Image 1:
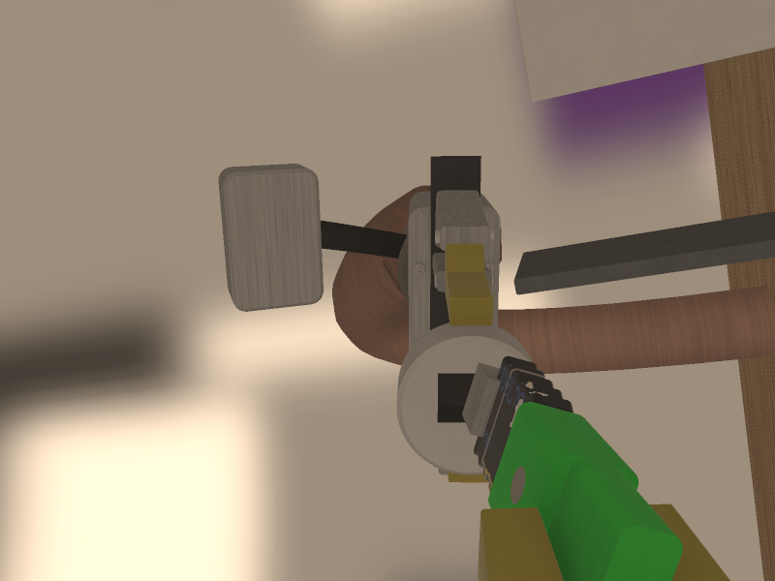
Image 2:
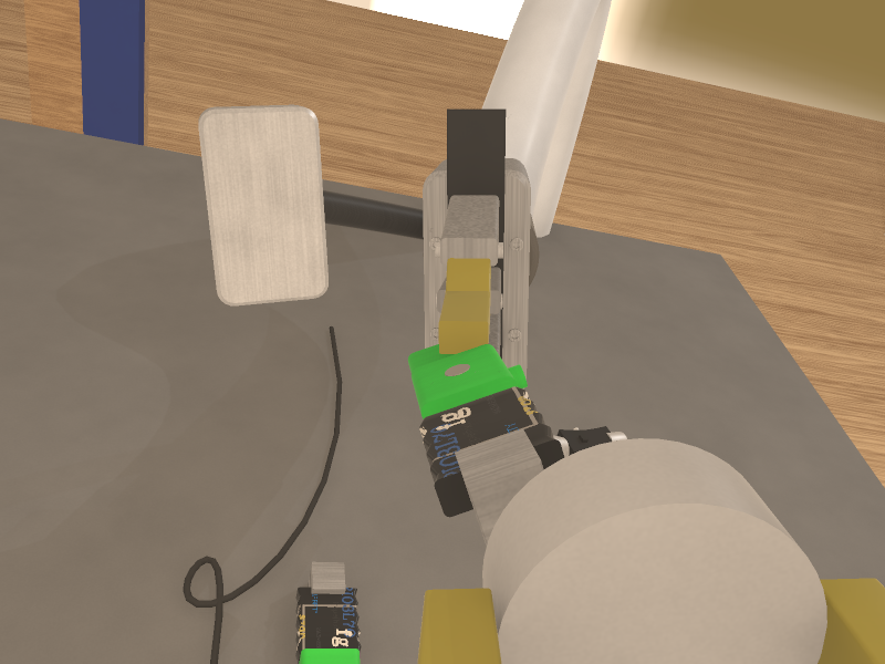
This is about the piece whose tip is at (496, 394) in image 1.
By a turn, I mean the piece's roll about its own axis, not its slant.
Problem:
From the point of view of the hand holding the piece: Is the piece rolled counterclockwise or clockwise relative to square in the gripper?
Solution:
Clockwise
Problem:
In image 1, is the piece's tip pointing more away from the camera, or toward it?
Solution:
Away
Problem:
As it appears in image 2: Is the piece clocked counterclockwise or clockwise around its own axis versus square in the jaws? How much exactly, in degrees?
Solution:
Counterclockwise, 17.0 degrees
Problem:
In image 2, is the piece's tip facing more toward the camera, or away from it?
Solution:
Toward
